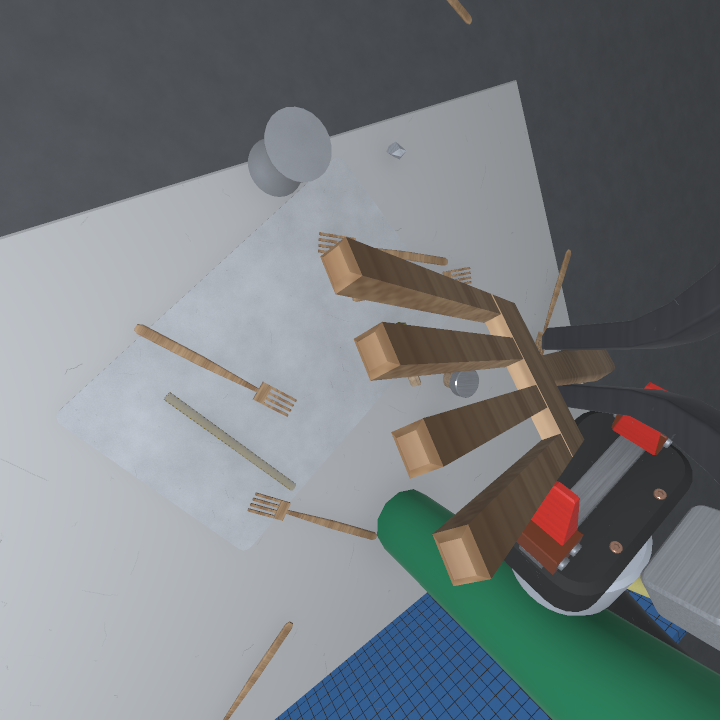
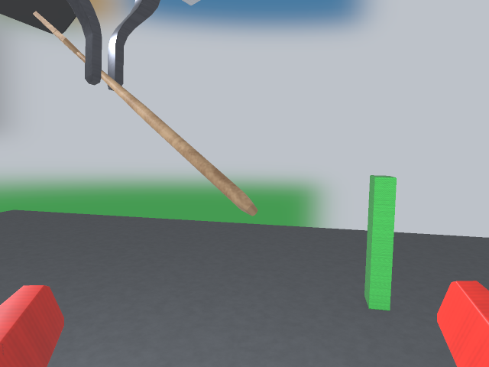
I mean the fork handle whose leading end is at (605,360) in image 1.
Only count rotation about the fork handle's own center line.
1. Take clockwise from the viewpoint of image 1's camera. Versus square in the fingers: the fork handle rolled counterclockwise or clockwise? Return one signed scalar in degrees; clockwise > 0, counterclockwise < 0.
-27

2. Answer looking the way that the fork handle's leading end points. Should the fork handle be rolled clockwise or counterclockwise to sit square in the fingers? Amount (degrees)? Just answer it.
clockwise, 27°

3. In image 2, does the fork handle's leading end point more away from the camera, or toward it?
toward
